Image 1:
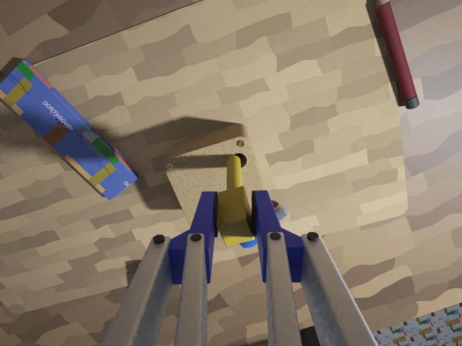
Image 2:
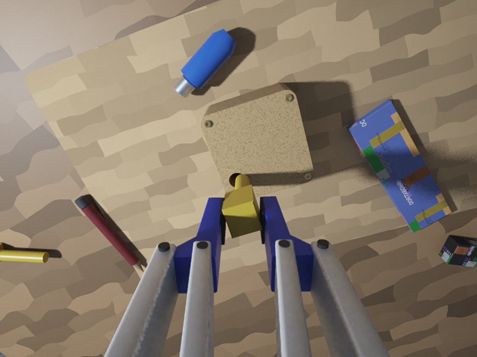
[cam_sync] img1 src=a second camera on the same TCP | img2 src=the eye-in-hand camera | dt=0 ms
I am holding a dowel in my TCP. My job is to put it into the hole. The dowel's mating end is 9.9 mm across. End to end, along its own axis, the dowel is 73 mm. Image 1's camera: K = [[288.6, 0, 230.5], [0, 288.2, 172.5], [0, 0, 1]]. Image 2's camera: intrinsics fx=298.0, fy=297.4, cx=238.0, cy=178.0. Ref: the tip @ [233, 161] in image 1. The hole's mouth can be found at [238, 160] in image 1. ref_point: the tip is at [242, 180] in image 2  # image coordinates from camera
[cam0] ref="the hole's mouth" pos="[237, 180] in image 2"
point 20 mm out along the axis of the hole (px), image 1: [239, 171]
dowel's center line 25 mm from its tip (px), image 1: [234, 180]
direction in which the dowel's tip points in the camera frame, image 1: [-0.01, -0.54, 0.84]
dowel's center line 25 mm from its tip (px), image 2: [242, 191]
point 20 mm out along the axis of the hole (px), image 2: [236, 192]
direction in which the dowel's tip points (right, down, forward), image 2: [0.01, -0.25, 0.97]
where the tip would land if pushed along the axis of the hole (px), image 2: [242, 180]
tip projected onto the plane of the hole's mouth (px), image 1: [233, 160]
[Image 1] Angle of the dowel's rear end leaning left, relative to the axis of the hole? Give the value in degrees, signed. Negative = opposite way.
0
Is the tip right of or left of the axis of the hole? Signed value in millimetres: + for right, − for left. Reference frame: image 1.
-3.8
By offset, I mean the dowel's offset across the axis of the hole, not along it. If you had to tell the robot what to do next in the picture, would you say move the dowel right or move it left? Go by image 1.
I'd say move it right.
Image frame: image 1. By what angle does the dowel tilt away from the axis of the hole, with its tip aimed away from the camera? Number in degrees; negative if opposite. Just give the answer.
-10
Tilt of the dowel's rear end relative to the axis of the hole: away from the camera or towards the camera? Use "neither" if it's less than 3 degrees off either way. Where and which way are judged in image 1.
away
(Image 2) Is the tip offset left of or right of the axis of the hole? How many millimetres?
3.8 mm right
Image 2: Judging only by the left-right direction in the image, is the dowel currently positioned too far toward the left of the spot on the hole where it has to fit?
No
